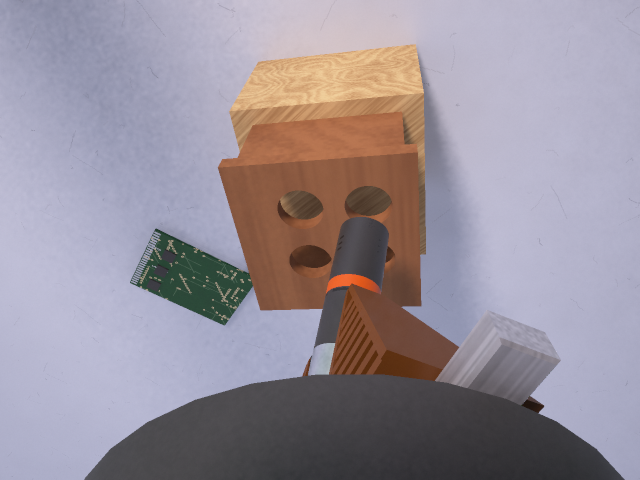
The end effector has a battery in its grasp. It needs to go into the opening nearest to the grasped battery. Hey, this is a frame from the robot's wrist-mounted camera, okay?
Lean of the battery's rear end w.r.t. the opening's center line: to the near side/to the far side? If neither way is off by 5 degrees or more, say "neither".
far side
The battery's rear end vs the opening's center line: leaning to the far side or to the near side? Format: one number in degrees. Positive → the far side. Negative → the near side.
13
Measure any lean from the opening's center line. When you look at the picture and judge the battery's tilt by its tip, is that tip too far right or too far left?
The tip is too far right.
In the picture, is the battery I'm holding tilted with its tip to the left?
No
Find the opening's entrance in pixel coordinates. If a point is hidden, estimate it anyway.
(368, 206)
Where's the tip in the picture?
(364, 232)
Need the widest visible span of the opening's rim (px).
48
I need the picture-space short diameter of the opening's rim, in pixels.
39
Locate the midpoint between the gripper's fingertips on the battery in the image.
(343, 332)
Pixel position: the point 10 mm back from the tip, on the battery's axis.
(359, 259)
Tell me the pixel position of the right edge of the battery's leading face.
(389, 235)
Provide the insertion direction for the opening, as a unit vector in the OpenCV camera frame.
[0.10, -0.61, 0.78]
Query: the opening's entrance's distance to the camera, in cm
15.6 cm
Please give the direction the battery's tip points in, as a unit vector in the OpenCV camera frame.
[0.19, -0.77, 0.61]
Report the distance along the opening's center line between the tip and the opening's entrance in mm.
13 mm
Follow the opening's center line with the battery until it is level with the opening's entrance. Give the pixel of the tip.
(365, 207)
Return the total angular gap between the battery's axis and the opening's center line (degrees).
14
